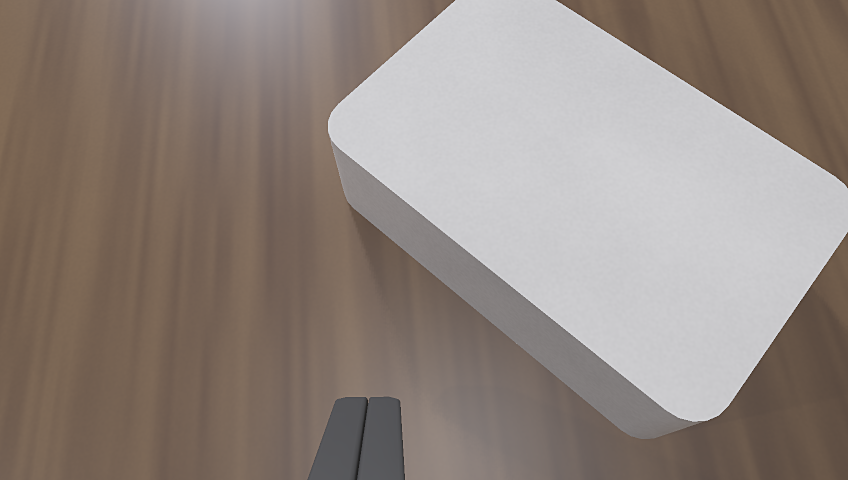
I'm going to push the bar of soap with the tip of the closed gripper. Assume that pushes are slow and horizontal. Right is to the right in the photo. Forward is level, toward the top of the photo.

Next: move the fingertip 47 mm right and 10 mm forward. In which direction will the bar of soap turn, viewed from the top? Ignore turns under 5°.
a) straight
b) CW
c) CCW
c
